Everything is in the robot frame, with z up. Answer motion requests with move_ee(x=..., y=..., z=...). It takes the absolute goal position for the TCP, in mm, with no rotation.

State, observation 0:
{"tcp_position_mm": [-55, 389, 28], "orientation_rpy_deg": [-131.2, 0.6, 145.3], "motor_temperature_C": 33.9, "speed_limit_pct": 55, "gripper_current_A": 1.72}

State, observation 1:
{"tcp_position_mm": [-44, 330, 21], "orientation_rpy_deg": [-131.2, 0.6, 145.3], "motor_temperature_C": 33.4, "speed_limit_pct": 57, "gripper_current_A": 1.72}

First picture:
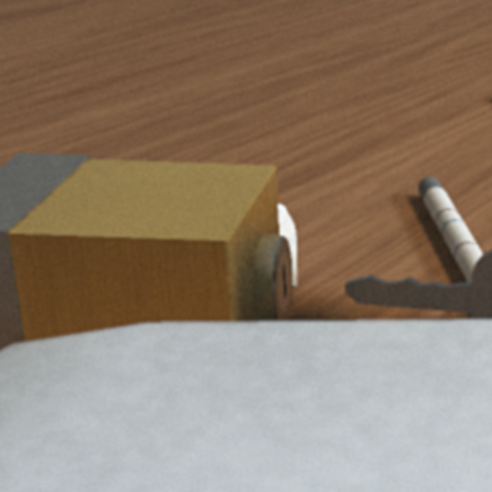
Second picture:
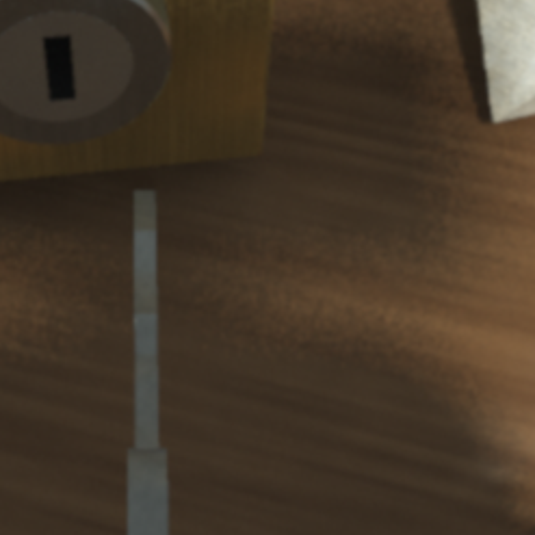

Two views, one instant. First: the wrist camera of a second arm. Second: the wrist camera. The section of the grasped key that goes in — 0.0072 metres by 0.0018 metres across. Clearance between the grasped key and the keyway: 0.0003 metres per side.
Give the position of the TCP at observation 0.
[-55, 389, 28]
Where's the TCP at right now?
[-44, 330, 21]
